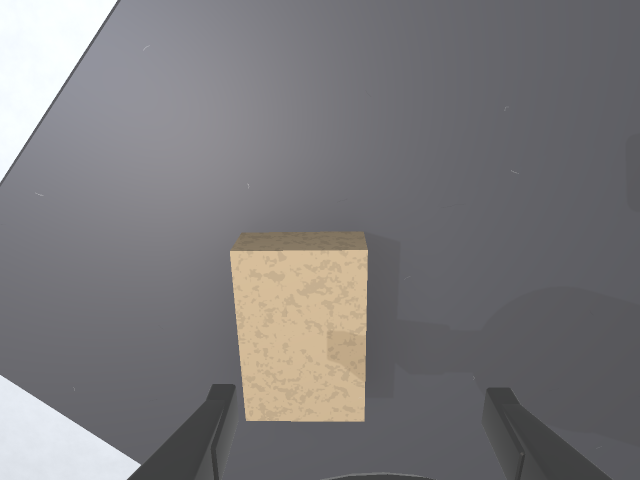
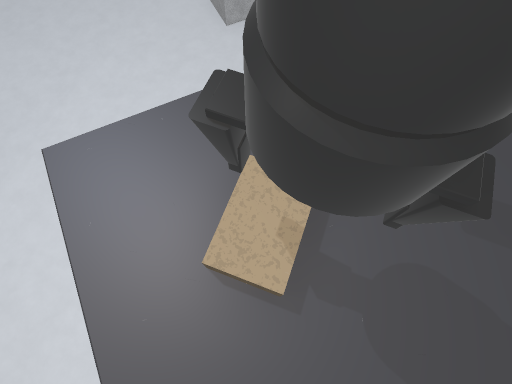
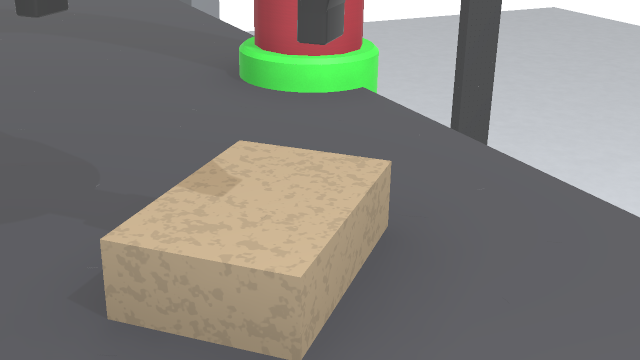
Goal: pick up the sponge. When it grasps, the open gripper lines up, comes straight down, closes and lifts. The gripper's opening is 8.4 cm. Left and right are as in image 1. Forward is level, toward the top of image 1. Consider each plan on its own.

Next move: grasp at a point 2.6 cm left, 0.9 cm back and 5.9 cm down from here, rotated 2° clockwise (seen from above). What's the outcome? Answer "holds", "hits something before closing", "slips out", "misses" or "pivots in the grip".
holds

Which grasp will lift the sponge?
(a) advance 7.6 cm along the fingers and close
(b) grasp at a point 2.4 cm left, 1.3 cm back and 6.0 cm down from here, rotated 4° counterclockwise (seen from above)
(b)

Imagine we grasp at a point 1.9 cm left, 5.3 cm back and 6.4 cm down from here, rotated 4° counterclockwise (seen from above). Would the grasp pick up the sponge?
Yes

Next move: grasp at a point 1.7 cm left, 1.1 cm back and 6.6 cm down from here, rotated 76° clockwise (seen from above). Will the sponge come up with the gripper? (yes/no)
no

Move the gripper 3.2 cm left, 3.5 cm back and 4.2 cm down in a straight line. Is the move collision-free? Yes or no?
Yes

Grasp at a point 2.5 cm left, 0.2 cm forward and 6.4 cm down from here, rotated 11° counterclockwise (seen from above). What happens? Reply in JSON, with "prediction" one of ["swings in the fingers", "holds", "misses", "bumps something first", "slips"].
{"prediction": "holds"}

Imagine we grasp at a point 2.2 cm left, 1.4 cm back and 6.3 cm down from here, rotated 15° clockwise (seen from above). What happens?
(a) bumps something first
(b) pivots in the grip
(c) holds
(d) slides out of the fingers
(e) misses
c

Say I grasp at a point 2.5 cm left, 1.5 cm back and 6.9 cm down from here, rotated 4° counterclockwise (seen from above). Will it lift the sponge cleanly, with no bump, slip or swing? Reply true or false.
true

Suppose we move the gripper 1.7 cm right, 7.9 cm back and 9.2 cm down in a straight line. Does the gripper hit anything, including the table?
Yes.

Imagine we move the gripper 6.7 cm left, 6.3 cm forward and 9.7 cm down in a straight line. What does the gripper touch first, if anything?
The sponge

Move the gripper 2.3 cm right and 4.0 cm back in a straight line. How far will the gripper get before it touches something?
All the way

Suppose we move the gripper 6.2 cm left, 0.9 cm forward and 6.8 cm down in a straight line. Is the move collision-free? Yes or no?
No
